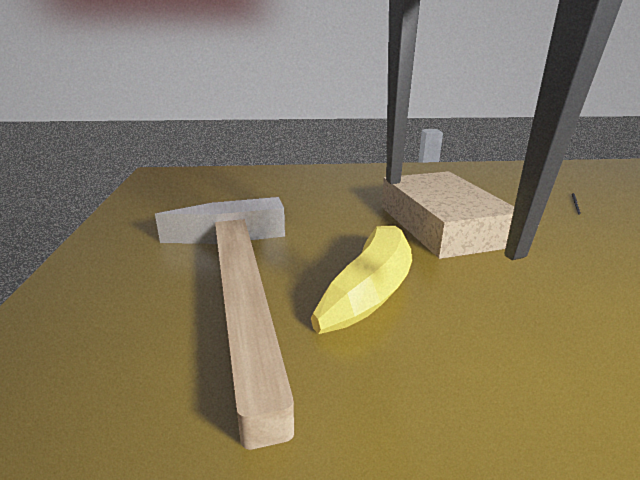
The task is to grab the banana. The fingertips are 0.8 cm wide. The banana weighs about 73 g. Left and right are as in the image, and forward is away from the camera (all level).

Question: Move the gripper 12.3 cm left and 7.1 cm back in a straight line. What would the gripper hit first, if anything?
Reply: Nothing
